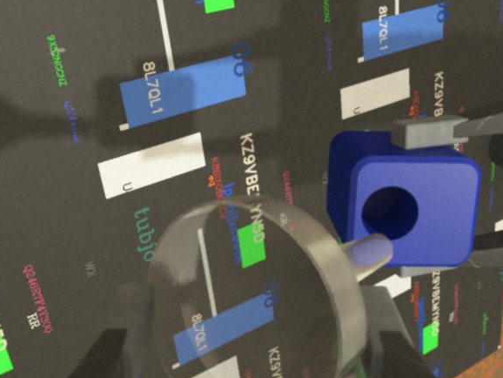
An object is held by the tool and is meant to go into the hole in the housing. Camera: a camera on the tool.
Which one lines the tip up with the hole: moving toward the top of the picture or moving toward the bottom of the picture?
Up
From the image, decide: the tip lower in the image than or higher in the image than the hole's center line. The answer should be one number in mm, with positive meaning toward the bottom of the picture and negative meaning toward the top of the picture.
6.3
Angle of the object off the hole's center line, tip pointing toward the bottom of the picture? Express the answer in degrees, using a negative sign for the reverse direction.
7
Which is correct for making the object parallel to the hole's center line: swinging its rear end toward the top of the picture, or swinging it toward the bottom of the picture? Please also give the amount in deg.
Down, 7°
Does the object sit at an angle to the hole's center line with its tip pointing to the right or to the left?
Right
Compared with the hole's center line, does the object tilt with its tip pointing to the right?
Yes
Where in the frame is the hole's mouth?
(390, 213)
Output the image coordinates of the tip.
(378, 248)
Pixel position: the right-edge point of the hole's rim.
(418, 213)
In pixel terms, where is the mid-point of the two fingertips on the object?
(252, 303)
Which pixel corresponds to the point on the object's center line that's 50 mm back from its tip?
(290, 292)
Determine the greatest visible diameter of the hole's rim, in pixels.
58 px
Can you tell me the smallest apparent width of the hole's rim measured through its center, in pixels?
53 px
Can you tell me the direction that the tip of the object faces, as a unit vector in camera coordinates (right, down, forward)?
[0.59, -0.08, 0.81]
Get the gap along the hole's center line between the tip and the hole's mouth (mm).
13.5 mm
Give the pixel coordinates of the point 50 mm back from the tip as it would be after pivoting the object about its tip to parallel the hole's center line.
(435, 340)
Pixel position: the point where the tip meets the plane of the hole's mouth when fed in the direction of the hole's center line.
(367, 232)
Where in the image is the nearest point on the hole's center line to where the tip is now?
(402, 228)
